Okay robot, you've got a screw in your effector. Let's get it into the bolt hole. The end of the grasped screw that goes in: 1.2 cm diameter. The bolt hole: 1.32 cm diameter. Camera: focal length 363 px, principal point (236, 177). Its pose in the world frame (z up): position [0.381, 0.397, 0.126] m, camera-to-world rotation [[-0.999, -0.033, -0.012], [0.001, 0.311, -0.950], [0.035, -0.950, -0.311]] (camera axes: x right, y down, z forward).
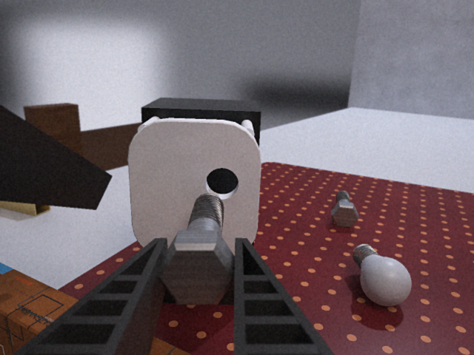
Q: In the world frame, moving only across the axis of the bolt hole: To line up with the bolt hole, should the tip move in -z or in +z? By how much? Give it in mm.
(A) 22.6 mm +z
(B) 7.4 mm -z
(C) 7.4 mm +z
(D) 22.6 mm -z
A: C

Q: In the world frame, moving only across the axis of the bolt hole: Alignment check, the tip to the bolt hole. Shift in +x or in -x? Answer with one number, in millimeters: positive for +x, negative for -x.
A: -4.6

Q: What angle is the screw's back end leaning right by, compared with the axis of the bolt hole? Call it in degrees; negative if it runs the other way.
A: 0.0

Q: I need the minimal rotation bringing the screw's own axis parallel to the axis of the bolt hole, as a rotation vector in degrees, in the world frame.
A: [0, 0, 0]

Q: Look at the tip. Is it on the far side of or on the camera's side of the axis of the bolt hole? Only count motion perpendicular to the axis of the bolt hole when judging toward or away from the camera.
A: far side

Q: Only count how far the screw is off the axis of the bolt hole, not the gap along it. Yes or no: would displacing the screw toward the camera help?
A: Yes

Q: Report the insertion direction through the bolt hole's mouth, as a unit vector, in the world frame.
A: [0.00, -1.00, 0.00]

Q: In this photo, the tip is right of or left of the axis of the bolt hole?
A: left

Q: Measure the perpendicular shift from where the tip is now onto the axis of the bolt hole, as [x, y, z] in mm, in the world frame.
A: [-4.6, 0.0, 7.4]

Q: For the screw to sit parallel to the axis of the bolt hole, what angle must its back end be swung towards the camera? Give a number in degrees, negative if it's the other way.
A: 0.0

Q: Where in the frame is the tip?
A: (209, 206)

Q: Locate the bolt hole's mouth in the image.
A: (222, 183)

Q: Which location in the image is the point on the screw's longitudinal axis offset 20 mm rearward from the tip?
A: (204, 230)

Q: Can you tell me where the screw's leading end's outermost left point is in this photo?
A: (194, 204)

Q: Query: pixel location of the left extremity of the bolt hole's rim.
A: (205, 181)

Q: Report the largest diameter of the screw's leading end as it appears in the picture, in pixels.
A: 30

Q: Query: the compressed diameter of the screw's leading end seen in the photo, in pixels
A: 27

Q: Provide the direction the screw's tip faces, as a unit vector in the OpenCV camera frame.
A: [0.00, -0.31, 0.95]

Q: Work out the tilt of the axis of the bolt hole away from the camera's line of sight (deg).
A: 19.3

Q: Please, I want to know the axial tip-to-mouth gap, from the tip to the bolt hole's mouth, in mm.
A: 6.4

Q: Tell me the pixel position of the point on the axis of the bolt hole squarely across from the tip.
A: (221, 189)

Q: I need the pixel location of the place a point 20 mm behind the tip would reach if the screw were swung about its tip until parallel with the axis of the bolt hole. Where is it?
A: (204, 230)

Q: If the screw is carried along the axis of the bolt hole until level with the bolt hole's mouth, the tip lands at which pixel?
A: (210, 200)
